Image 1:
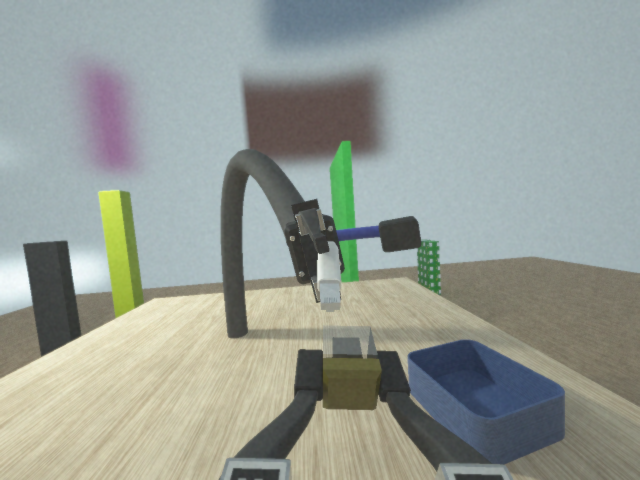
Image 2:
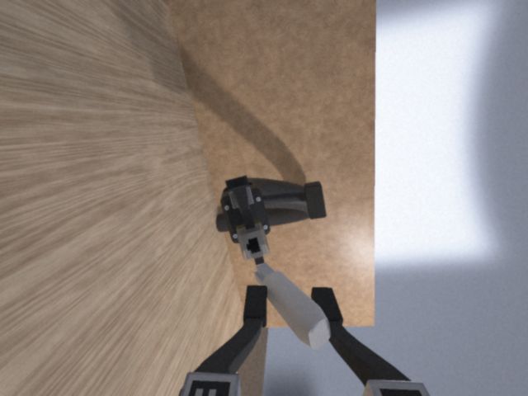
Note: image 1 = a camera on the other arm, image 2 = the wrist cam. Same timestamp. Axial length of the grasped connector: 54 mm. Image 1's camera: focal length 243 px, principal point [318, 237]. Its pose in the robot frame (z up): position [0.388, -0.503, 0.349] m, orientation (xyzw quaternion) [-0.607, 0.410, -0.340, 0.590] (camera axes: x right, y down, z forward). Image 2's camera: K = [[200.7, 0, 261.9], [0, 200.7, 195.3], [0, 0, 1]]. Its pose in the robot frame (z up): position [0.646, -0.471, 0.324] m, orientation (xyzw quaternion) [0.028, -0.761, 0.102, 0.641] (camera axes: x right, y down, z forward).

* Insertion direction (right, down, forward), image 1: [-0.02, 0.37, -0.93]
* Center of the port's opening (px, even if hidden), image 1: [345, 343]
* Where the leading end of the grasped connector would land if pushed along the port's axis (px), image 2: [256, 252]
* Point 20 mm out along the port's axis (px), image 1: [342, 315]

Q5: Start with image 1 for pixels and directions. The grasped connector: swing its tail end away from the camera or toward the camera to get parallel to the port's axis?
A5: Away
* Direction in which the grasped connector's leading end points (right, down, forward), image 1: [0.00, 0.61, -0.79]
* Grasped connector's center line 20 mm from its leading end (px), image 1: [329, 280]
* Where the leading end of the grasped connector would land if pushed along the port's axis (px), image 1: [332, 342]
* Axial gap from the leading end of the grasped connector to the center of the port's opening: 27 mm
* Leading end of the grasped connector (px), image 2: [262, 272]
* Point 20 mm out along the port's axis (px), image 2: [258, 258]
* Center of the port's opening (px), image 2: [254, 245]

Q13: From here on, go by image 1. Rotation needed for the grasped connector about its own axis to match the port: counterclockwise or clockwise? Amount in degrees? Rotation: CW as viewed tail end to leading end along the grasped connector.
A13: 1.1 degrees counterclockwise
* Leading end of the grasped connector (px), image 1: [330, 306]
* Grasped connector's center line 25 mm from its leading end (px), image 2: [282, 293]

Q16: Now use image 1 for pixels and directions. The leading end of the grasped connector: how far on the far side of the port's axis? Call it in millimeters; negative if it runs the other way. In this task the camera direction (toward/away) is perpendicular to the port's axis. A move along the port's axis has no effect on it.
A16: -1

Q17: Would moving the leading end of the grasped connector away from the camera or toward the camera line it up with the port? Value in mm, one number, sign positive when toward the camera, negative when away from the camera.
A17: -1
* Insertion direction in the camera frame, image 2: [-0.17, -0.18, 0.97]
